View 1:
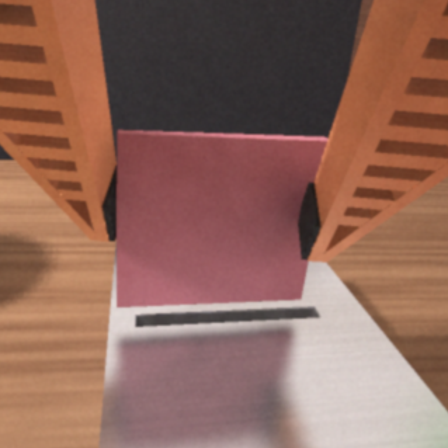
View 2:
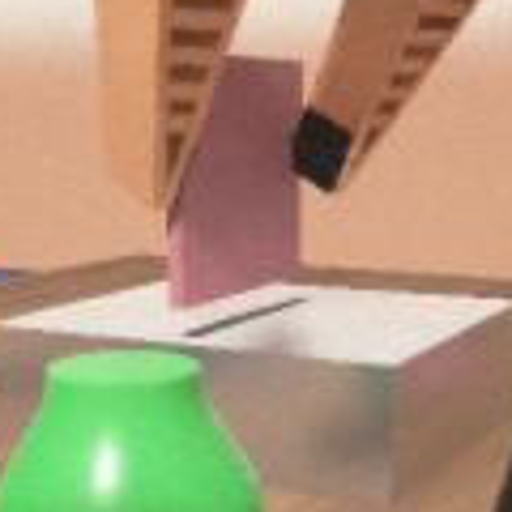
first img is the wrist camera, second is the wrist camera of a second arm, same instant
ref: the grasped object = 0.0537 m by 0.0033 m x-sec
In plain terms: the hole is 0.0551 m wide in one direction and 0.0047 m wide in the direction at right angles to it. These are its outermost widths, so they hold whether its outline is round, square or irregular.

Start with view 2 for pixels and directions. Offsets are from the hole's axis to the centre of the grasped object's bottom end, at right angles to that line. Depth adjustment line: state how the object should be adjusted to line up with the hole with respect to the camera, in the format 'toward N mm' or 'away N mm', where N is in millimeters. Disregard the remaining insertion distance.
away 5.4 mm

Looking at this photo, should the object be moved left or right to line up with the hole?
It should be moved right.

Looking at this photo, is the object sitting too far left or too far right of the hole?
It's sitting too far left.
